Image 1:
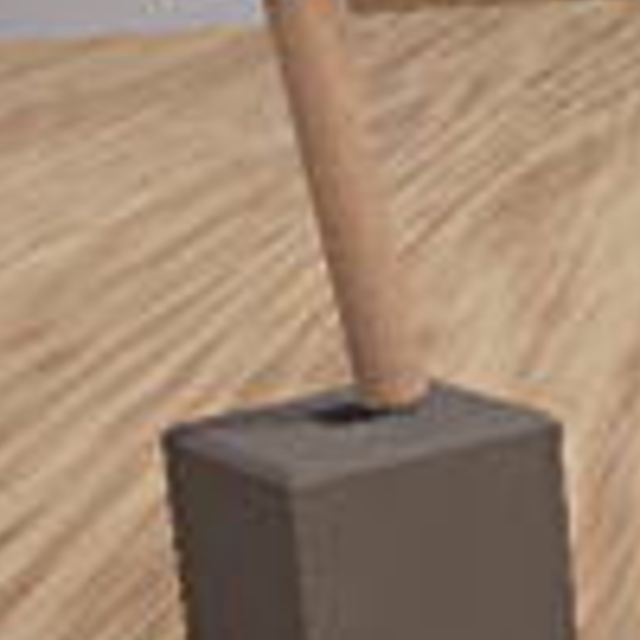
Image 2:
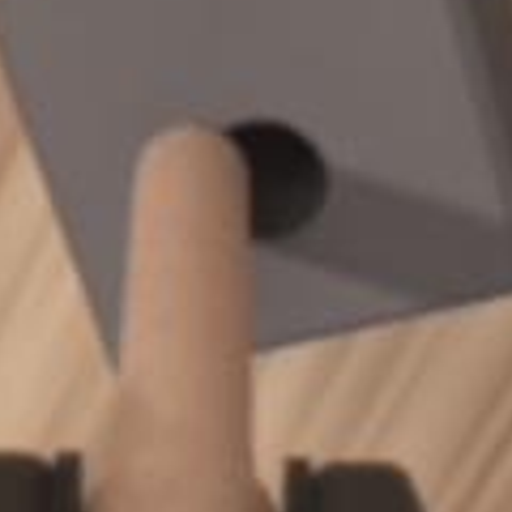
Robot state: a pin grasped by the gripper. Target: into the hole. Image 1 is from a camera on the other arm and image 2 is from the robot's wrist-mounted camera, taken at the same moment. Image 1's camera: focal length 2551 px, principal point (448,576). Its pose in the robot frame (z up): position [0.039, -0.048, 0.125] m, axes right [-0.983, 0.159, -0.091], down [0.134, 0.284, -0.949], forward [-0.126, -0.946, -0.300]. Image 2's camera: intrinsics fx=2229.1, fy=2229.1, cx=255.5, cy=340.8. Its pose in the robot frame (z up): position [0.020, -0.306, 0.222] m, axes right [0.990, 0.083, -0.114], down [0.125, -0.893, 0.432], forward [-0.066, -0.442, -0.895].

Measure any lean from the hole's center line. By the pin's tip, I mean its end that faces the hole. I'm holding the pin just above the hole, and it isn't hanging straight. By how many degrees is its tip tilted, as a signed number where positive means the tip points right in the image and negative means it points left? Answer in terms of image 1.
7°

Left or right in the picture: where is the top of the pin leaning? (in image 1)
Left

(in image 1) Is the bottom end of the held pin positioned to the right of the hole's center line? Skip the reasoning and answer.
Yes

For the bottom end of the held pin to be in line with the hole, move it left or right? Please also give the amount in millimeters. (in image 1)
6.1 mm left

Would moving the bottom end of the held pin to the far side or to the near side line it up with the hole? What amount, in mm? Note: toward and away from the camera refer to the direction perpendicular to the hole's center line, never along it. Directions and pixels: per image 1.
0.4 mm to the near side

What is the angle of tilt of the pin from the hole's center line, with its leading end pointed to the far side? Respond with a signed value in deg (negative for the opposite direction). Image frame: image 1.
1
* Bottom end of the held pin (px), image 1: (394,396)
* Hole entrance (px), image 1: (350,413)
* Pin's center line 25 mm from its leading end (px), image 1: (351,215)
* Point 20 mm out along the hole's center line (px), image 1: (335,266)
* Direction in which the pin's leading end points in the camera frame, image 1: [0.22, 0.92, 0.32]
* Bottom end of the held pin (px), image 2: (191,178)
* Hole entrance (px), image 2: (263,182)
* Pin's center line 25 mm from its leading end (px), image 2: (187,302)
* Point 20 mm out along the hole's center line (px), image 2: (235,276)
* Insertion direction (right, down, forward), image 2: [0.11, -0.43, 0.89]
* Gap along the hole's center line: 1.6 mm
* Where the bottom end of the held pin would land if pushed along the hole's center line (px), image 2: (193,171)
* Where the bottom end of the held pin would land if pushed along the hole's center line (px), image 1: (395,408)

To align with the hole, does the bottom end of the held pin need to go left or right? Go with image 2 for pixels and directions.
Right

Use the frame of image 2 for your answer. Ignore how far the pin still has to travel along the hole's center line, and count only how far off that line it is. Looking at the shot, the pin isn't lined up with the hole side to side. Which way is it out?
Left
